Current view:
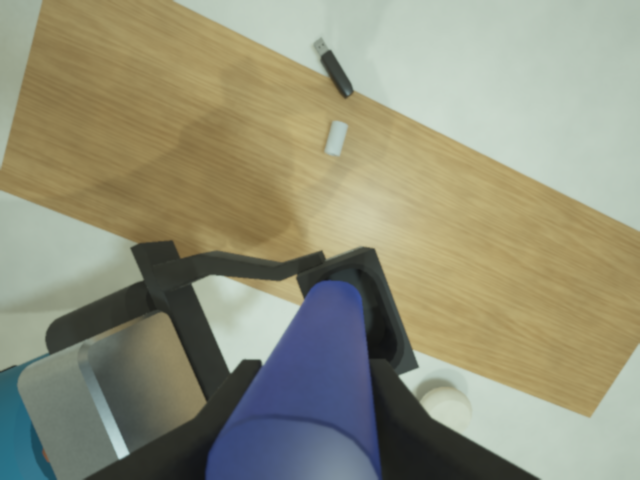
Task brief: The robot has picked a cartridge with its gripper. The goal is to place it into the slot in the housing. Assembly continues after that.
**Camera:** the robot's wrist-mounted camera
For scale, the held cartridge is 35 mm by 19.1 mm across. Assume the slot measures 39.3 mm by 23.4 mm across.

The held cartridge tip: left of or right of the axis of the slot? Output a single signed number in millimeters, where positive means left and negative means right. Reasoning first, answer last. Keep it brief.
Tip at (333, 330), slot at (357, 323)
Gap along the axis ≈ 3.7 mm
Pushed straight in, it lands at (332, 326)
Its miss has a component of 25.1 px left
Scale that way ≈ 2.76 px/mm
Offset = 25.1 / 2.76 = 9.1 mm
=> 9.1
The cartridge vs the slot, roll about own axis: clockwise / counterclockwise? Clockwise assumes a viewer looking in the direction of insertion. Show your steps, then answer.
Across its tip, its midline runs from (306, 328) to (361, 332)
Matched to the slot, that would run from (308, 338) to (359, 321)
So it's rolled about 22° clockwise
=> Clockwise
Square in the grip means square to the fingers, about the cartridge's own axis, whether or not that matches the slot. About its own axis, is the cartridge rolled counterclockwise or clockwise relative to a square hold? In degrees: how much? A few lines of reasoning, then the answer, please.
Across its tip, its midline runs from (306, 328) to (361, 332)
Square in the fingers, that would run from (306, 328) to (361, 331)
So it's rolled about 1° clockwise
=> Clockwise, 1°
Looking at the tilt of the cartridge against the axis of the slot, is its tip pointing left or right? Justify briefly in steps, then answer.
Tip at (333, 330)
50 mm back along its center line: (312, 443)
If it were straight, that would be at (352, 428)
The difference has a component of 42.7 px left
At about 5.92 px/mm, that's 42.7 / 5.92 = 7.2 mm
Its tail end leans asin(7.2 / 50) = 8° that way, so its tip points right
=> Right
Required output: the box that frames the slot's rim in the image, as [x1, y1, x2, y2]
[316, 269, 398, 377]
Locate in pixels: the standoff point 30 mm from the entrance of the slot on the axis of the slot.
(375, 359)
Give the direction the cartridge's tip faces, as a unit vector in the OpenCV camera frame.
[0.12, -0.06, 0.99]
